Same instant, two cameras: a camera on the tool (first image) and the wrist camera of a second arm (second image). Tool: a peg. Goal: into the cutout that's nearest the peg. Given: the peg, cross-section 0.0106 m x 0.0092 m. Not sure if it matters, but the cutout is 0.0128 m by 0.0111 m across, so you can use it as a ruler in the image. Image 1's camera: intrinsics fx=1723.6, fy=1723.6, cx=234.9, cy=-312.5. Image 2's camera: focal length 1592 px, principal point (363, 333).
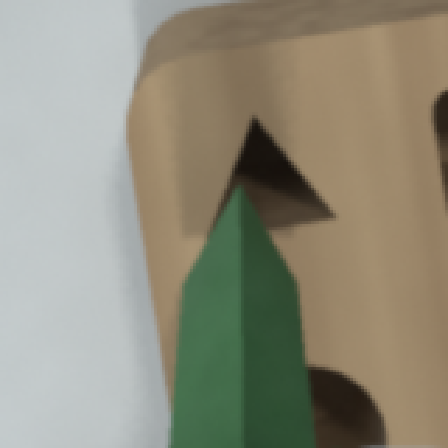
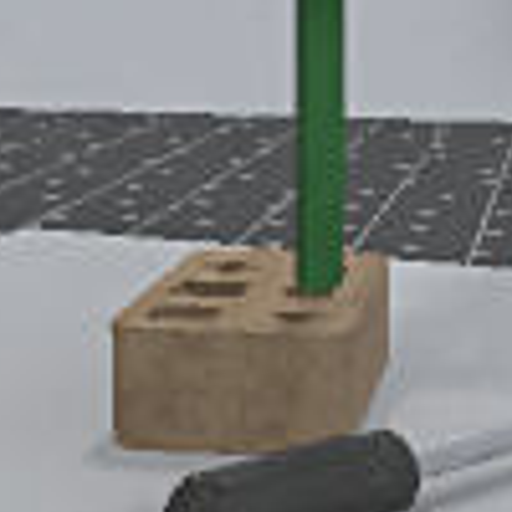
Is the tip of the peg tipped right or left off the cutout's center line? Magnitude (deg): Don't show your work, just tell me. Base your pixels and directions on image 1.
0.1° left

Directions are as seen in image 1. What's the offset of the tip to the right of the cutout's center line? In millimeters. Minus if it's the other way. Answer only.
-2.6

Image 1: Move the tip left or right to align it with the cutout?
right

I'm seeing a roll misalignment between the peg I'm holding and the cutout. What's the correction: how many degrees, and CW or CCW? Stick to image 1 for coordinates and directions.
8.8° CCW

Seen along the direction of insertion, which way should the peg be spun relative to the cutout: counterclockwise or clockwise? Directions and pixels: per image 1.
It should be spun counterclockwise.

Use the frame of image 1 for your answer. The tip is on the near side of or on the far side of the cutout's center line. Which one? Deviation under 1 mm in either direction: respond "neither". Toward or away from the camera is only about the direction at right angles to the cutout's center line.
far side

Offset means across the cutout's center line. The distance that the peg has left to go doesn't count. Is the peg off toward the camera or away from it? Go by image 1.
away
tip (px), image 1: (239, 249)
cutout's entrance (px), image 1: (266, 191)
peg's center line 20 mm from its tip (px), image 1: (240, 329)
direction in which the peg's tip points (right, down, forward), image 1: [0.00, 0.01, 1.00]
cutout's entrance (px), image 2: (297, 317)
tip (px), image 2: (314, 287)
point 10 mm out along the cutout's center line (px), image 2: (297, 269)
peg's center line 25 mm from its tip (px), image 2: (315, 166)
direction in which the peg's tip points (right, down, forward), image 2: [-0.01, 0.97, 0.23]
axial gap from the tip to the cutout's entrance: 5.6 mm
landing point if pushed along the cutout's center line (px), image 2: (314, 314)
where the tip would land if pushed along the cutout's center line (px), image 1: (239, 231)

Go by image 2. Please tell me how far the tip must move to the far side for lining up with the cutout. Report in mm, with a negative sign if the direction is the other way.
-2.8

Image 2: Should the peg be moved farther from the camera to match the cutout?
No

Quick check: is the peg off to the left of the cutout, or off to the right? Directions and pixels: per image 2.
It's off to the right.

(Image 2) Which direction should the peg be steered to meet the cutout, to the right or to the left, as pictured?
It should be steered to the left.
